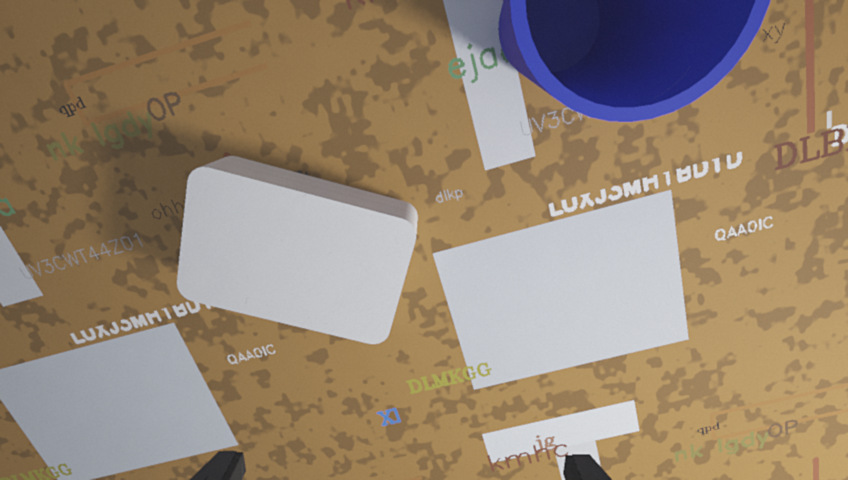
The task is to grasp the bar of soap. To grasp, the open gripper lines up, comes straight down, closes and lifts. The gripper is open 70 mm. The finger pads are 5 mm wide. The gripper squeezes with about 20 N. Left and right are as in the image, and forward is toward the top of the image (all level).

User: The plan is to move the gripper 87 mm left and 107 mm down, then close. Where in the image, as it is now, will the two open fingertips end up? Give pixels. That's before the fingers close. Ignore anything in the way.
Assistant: [138, 269] and [296, 270]

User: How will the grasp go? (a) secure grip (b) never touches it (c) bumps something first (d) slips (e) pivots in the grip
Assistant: c

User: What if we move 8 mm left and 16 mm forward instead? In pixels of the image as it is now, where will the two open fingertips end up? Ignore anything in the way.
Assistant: [199, 398] and [534, 401]

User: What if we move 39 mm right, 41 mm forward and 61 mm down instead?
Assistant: [422, 207] and [646, 208]
